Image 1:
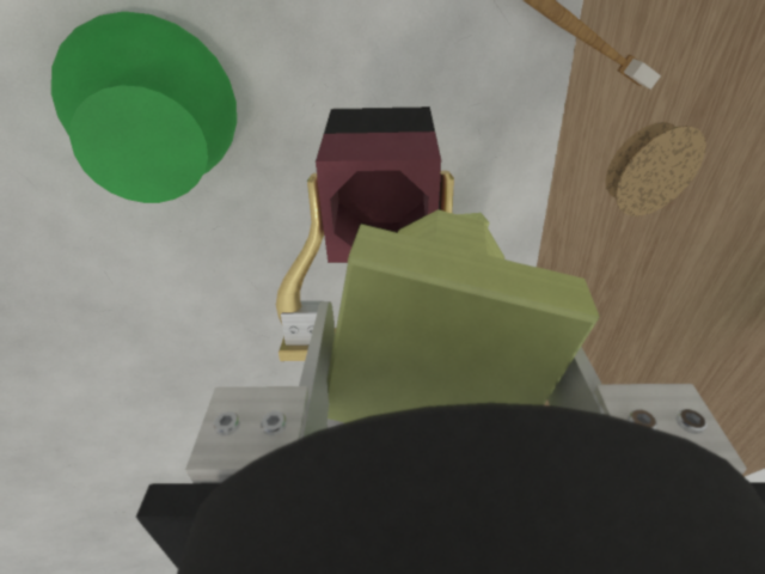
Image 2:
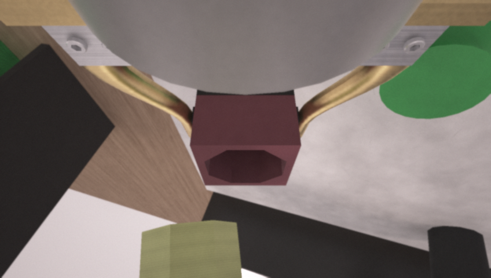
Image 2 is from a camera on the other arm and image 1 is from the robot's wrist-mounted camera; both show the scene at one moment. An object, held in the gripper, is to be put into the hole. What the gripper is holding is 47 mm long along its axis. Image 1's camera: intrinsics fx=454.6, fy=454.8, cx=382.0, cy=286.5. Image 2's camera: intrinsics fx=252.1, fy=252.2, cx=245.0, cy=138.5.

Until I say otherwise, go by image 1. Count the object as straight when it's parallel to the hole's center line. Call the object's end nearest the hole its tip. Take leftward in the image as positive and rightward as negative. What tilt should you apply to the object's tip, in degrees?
7°
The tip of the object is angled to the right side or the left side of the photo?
It is angled to the right side.
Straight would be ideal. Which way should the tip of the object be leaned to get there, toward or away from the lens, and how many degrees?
Toward the lens, 5°
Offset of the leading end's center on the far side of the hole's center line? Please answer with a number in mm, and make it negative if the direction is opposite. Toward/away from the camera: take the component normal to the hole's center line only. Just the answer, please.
2.9
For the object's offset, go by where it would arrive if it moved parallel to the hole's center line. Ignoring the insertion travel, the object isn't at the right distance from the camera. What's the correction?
Bring it closer to the camera.
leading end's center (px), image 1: (445, 262)
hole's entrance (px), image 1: (379, 215)
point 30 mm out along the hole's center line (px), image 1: (378, 269)
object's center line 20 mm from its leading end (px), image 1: (443, 302)
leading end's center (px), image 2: (190, 230)
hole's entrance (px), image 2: (245, 168)
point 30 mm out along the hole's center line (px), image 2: (245, 245)
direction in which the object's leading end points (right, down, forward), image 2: [-0.13, -0.88, 0.45]
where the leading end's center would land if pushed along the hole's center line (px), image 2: (197, 167)
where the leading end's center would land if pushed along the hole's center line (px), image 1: (438, 218)
